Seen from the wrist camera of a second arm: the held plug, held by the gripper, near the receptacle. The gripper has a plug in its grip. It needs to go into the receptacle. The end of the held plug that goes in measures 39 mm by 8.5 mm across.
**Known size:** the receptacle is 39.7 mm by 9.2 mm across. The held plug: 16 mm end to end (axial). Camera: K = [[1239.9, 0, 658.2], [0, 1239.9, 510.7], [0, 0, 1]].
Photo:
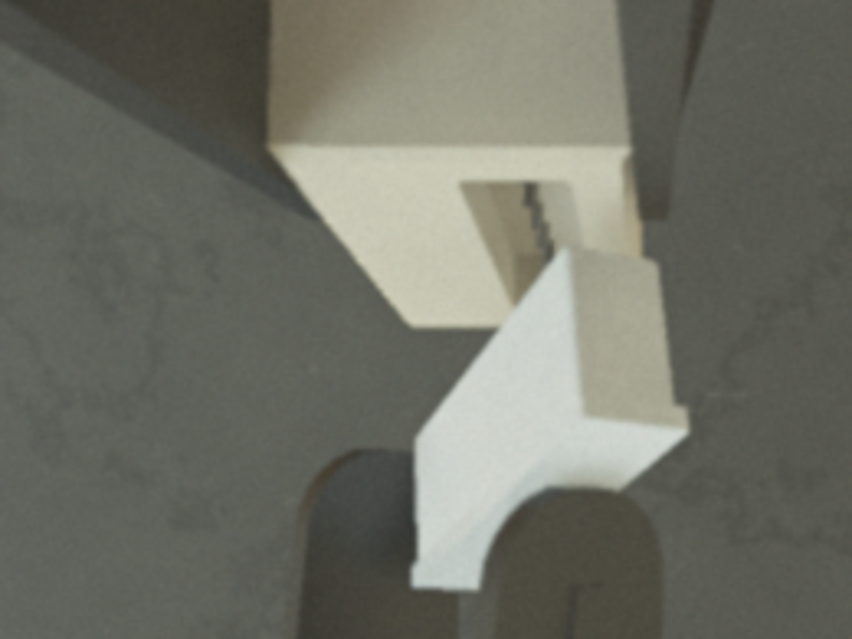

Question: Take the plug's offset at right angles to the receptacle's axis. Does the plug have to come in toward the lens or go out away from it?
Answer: out

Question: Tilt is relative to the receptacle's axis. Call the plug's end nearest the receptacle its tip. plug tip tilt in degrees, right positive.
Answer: -4

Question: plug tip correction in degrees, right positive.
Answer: 4

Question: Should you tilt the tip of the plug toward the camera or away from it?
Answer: toward

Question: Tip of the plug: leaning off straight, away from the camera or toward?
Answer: Away

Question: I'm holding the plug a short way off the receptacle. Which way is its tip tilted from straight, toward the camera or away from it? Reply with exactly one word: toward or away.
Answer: away

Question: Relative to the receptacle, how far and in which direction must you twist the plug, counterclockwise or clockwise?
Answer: Twist it 29° counterclockwise.

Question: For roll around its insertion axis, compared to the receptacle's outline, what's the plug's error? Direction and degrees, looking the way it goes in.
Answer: Clockwise 29°

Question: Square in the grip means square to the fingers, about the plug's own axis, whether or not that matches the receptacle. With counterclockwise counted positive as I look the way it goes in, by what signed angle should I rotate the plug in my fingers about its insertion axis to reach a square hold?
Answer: -16°

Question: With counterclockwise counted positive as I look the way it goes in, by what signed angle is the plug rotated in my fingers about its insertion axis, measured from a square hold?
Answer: 16°

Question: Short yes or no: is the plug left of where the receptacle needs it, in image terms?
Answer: Yes

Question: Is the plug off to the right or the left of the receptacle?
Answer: It's off to the left.

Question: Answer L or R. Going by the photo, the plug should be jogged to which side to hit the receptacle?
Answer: R
